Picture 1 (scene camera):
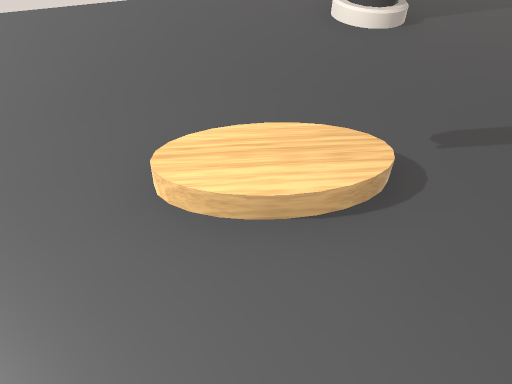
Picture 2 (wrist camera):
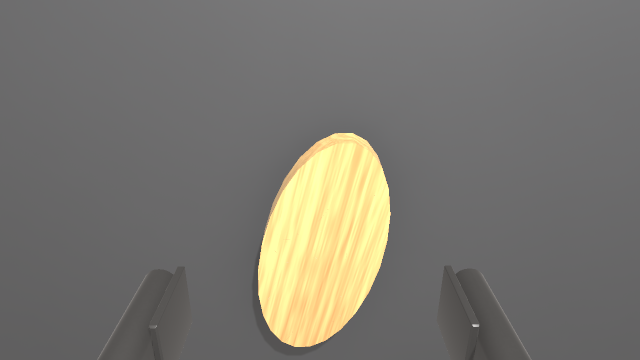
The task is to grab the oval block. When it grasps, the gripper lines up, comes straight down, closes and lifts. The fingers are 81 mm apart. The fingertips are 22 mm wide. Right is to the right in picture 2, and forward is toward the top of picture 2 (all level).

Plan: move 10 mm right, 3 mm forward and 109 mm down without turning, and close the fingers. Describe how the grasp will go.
The fingers miss it, and close on air.
